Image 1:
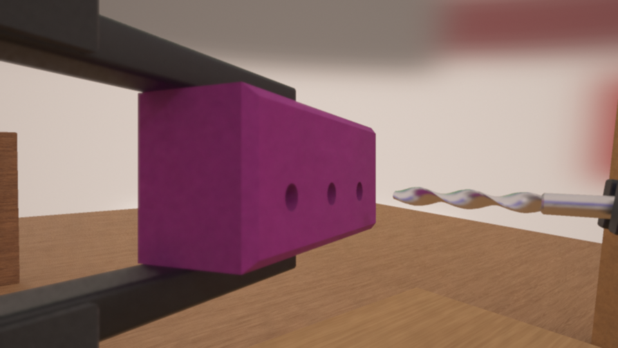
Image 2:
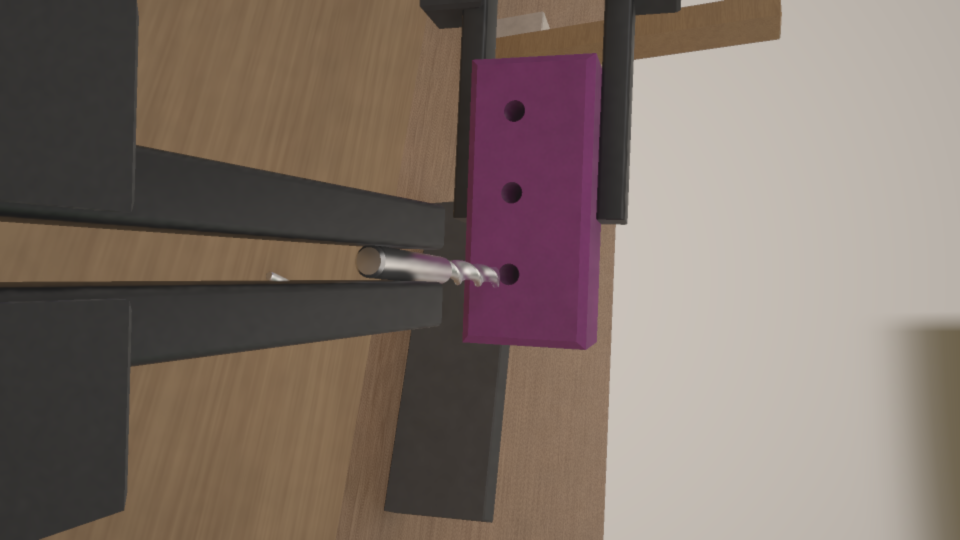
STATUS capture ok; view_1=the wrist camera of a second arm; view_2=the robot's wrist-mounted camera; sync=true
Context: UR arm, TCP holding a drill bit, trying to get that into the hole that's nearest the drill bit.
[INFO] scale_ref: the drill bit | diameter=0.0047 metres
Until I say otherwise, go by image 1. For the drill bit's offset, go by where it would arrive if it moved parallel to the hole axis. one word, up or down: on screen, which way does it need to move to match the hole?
up
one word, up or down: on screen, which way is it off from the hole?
down
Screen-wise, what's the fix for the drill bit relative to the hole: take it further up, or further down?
Take it further up on the screen.
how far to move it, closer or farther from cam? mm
closer, 0.8 mm
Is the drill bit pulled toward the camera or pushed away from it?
pushed
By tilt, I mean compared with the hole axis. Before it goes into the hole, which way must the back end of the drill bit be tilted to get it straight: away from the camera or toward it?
The back end must be tilted 2° away from the camera.
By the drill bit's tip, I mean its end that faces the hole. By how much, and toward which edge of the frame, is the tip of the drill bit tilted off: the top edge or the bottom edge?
2° toward the top edge
